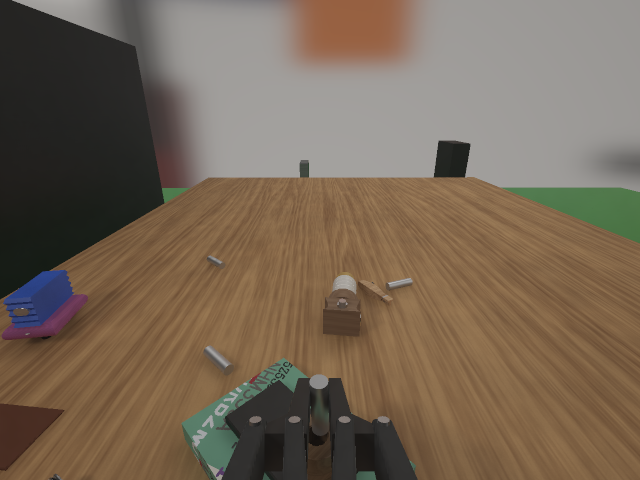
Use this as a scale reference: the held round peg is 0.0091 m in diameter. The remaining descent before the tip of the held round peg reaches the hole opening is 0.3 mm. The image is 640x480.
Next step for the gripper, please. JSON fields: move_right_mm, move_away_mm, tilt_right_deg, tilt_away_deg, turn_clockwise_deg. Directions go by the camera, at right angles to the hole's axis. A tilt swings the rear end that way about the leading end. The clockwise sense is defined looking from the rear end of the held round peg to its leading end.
{"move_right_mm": -1.8, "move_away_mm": -3.7, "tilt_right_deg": 1, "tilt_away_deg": 0, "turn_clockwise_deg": 0}
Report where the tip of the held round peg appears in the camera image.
[320, 427]
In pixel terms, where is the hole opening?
[316, 434]
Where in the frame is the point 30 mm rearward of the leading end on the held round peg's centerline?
[318, 384]
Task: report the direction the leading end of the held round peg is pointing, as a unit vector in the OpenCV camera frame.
[0.03, 0.93, 0.37]
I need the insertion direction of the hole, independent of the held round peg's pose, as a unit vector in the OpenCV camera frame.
[0.00, 0.93, 0.37]
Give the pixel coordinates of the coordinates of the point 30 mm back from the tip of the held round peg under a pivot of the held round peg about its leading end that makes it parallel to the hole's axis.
[320, 384]
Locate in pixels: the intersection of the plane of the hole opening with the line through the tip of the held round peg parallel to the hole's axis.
[320, 427]
